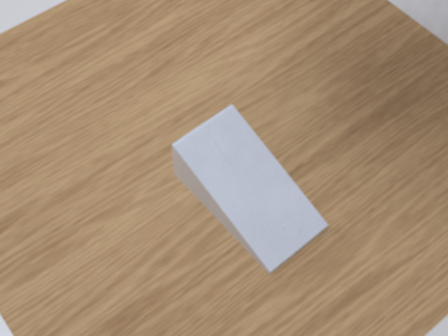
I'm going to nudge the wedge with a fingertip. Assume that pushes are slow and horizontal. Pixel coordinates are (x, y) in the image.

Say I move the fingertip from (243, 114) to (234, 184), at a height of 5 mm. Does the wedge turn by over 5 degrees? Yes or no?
Yes
